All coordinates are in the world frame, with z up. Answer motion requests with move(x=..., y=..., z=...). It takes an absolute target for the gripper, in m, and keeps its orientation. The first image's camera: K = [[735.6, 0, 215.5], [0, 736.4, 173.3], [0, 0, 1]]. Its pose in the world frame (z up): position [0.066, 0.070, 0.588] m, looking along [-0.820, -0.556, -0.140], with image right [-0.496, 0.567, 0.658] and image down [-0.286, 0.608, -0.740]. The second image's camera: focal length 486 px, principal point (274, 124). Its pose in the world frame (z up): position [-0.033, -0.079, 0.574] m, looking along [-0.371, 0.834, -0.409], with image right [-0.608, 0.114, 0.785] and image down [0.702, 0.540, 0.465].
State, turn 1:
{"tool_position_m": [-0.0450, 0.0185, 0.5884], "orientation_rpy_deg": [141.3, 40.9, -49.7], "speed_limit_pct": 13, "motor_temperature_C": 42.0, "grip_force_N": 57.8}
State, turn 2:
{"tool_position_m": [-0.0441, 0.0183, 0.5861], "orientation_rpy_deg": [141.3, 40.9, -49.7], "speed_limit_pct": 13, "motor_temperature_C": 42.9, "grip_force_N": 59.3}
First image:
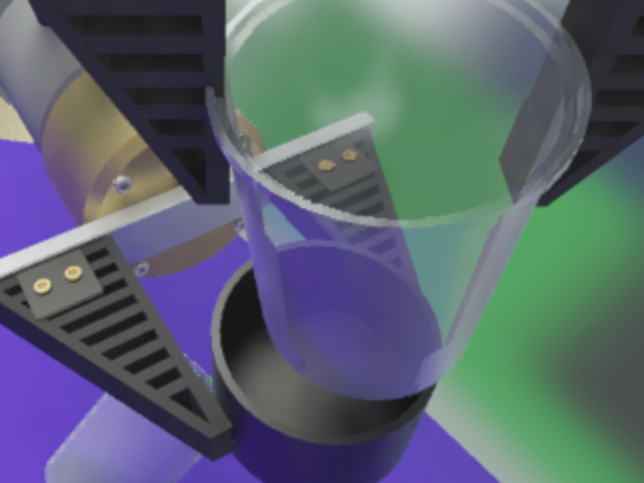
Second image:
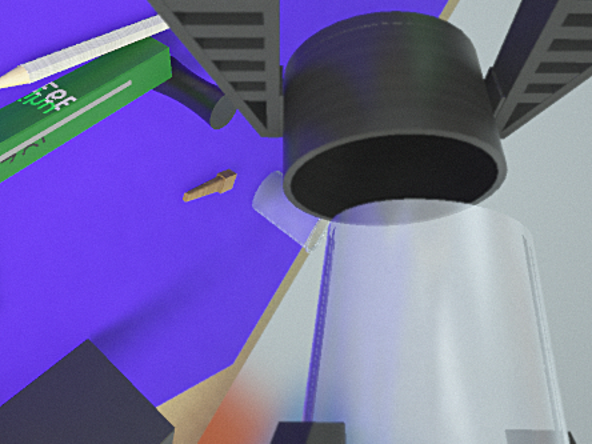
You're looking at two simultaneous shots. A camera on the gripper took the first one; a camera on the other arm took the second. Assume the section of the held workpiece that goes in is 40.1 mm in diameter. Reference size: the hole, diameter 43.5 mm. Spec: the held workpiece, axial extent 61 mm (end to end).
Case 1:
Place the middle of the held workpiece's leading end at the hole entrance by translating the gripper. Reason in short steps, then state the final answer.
Now at [-0.0441, 0.0183, 0.5861]
Move by [-0.0051, -0.0031, -0.0113]
x: -0.0441 - 0.0051 = -0.0492
y: 0.0183 - 0.0031 = 0.0152
z: 0.5861 - 0.0113 = 0.5748
Final answer: move(x=-0.0492, y=0.0152, z=0.5748)

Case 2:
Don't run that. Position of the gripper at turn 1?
[-0.0450, 0.0185, 0.5884]

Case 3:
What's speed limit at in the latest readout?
13%

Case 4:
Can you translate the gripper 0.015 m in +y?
move(x=-0.0441, y=0.0333, z=0.5861)
